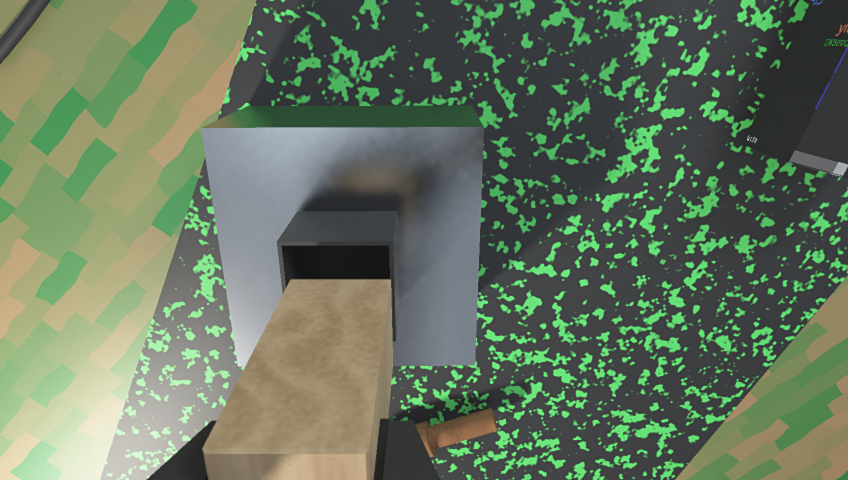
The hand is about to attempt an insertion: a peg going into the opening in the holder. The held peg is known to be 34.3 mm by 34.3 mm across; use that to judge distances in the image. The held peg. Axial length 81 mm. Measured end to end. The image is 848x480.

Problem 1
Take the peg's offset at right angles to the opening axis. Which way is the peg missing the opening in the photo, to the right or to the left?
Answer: It's missing it to the right.

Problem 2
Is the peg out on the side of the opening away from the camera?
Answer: Yes

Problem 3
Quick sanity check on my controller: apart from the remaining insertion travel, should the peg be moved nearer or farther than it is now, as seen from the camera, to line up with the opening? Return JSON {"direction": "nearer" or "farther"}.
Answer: {"direction": "nearer"}

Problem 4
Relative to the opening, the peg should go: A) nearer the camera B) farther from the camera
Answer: A
